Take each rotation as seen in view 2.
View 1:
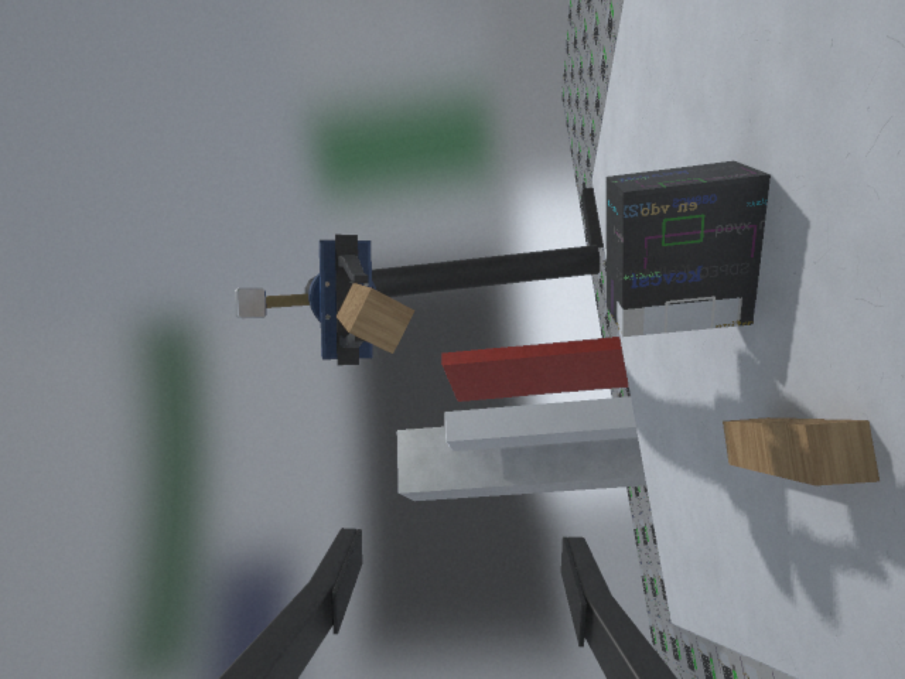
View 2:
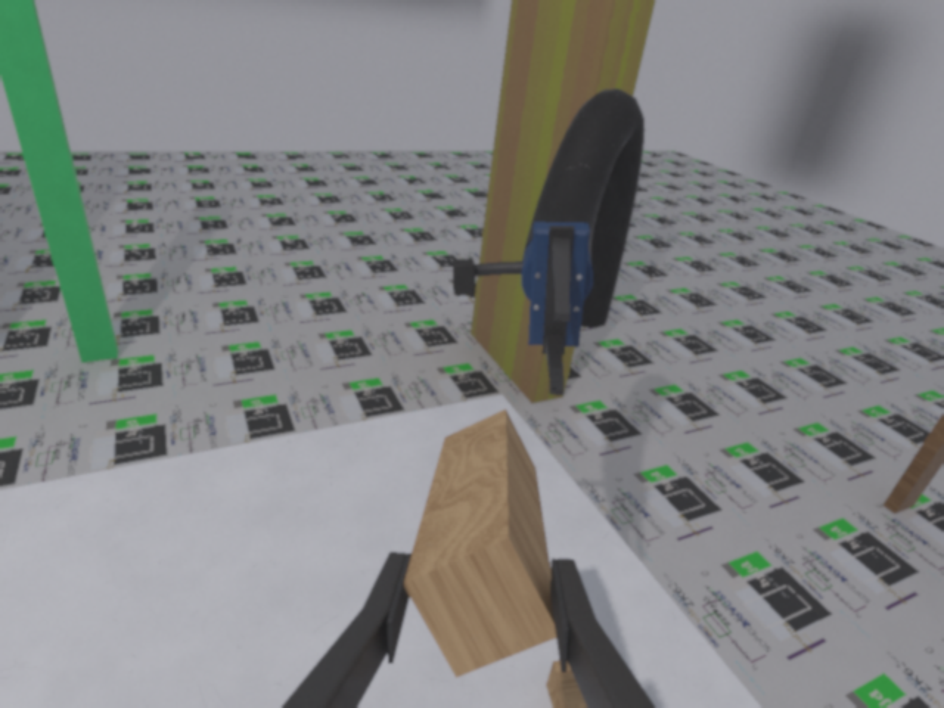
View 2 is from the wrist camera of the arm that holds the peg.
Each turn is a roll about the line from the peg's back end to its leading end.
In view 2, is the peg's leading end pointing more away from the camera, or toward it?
away
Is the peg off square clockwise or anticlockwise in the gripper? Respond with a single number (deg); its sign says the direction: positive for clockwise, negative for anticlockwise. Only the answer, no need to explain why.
-27
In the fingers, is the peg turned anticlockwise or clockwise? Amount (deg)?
anticlockwise, 27°
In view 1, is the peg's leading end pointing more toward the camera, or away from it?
toward
